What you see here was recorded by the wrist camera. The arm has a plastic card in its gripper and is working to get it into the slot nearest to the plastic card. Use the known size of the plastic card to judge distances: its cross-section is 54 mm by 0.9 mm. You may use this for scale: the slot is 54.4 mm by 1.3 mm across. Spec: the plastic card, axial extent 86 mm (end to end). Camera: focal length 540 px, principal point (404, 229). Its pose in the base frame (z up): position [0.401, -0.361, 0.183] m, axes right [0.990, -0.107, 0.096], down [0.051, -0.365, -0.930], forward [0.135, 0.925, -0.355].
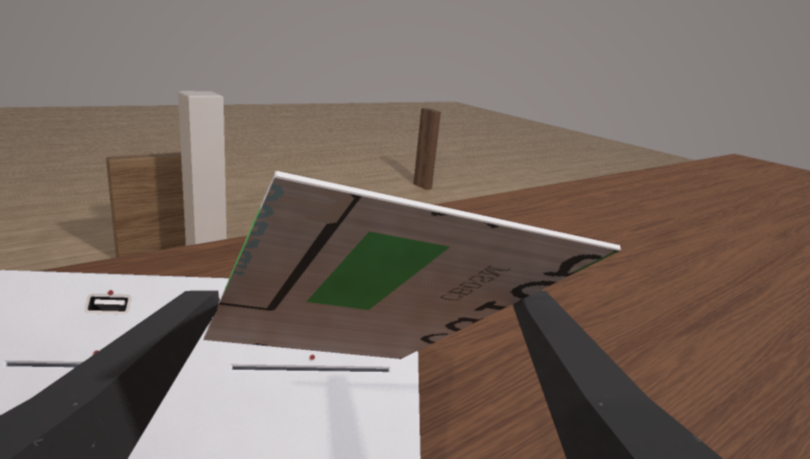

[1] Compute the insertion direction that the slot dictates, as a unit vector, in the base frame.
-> [0.00, 0.68, -0.73]
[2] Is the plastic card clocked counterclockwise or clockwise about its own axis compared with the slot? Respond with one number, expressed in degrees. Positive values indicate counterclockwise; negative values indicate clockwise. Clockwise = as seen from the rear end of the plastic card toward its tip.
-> -1
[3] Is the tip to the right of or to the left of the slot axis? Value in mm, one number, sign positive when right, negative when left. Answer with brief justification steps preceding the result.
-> Tip at (308, 349), slot at (311, 368)
Gap along the axis ≈ 47.5 mm
Pushed straight in, it lands at (310, 380)
Its miss has a component of 0.0 px right
Scale that way ≈ 2.9 px/mm
Offset = 0.0 / 2.9 = 0.0 mm
=> 0.0
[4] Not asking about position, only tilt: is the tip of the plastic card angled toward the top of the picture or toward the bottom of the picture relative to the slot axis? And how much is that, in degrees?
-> 0°
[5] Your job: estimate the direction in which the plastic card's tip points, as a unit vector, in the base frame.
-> [-0.27, 0.66, -0.70]
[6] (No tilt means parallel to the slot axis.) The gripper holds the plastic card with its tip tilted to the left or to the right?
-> The tip is tilted to the left.
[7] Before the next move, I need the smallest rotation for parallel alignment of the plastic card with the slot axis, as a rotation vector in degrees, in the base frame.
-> [0, -12, -11]
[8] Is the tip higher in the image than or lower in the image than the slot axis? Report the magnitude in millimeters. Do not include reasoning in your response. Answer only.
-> lower, 4.1 mm
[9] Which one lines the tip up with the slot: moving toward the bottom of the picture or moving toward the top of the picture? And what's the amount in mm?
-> up, 4.1 mm
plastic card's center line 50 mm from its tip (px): (376, 293)
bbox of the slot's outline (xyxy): [234, 365, 385, 371]
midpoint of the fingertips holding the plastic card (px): (366, 297)
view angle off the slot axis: 11°
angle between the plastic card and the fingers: 48°
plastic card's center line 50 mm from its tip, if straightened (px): (304, 286)
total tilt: 16°
